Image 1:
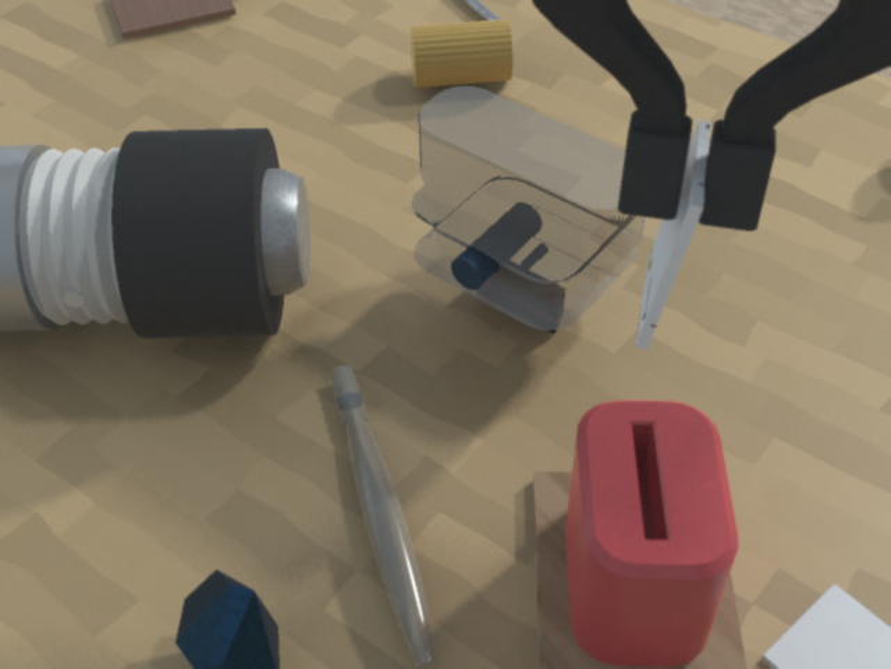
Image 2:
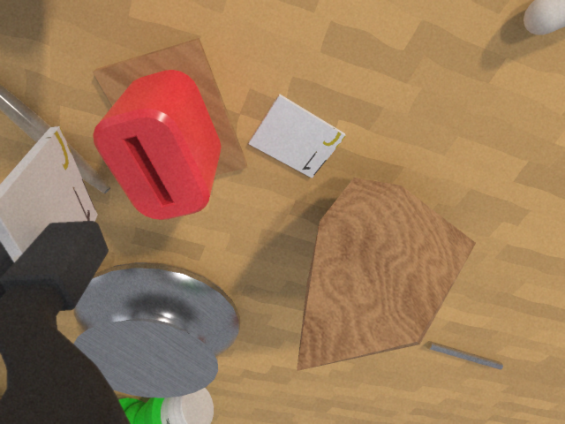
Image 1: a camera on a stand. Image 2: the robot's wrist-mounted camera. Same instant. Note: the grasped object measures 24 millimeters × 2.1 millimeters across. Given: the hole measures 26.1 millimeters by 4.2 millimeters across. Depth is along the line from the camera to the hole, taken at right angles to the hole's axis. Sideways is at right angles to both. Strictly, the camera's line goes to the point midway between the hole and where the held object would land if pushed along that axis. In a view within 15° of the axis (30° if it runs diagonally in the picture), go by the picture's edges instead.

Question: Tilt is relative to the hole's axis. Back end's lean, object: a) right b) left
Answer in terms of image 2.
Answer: a

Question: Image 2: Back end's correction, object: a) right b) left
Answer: b

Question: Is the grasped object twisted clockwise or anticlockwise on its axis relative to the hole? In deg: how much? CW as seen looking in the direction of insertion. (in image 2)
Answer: 12 deg clockwise

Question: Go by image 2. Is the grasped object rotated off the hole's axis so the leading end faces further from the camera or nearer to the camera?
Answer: further

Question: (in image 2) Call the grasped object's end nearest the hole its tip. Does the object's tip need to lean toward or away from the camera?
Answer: It needs to lean toward the camera.

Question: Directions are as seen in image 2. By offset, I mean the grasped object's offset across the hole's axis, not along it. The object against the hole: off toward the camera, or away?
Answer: toward the camera

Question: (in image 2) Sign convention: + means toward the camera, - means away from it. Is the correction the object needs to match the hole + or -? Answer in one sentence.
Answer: The correction is -.

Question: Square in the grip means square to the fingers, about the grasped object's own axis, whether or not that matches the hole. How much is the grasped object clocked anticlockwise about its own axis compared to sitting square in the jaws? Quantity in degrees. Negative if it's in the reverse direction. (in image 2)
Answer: 0
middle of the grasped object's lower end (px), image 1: (647, 303)
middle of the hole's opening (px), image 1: (649, 478)
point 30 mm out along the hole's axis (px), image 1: (671, 373)
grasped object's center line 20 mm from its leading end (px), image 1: (679, 218)
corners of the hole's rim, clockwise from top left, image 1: (631, 422), (653, 422), (668, 538), (645, 538)
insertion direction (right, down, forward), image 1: [0.01, 0.68, 0.74]
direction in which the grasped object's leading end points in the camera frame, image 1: [-0.14, 0.69, 0.71]
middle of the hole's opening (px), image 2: (149, 173)
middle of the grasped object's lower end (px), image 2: (75, 174)
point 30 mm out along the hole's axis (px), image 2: (119, 236)
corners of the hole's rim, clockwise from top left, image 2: (123, 140), (135, 137), (173, 203), (162, 206)
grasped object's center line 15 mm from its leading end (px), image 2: (55, 209)
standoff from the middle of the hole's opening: 27.3 mm
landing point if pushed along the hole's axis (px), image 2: (114, 123)
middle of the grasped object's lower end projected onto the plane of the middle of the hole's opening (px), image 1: (630, 399)
